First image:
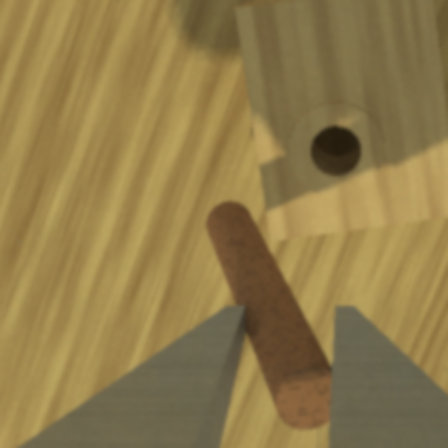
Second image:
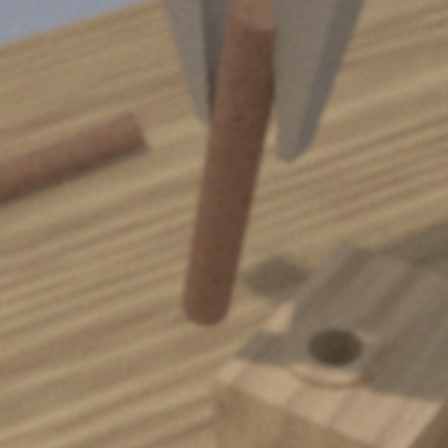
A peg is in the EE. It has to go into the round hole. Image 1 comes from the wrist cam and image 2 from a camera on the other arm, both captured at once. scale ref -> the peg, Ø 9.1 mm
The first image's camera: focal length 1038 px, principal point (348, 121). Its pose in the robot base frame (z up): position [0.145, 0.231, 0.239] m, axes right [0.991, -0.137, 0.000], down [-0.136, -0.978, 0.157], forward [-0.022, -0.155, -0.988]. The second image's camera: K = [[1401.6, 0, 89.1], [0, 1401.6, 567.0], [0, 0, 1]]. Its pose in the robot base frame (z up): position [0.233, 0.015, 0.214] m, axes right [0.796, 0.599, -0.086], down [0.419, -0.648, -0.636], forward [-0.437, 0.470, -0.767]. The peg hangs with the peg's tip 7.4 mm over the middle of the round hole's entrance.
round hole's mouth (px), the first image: (336, 151)
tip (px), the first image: (229, 223)
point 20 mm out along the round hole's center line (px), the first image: (334, 171)
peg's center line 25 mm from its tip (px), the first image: (250, 270)
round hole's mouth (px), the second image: (335, 347)
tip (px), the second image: (205, 306)
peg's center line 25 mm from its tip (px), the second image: (221, 219)
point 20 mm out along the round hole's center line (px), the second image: (340, 262)
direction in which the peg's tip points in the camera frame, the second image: [-0.04, 0.43, 0.90]
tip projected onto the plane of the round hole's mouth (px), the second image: (205, 336)
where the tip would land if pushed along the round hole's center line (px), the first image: (233, 214)

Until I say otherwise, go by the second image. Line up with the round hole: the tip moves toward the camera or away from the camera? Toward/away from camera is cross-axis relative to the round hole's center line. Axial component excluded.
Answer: toward

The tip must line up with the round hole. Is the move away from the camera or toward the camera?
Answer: toward

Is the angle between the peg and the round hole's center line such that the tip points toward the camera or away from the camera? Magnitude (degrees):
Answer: 13 degrees away

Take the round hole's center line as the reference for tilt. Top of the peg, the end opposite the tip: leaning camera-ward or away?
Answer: Camera-ward

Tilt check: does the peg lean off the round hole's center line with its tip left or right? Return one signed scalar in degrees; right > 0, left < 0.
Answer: -8

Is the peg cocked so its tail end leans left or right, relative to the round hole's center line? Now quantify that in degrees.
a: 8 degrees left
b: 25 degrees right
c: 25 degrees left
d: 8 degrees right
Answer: d

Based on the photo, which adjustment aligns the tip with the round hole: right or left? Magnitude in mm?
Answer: 24.4 mm right
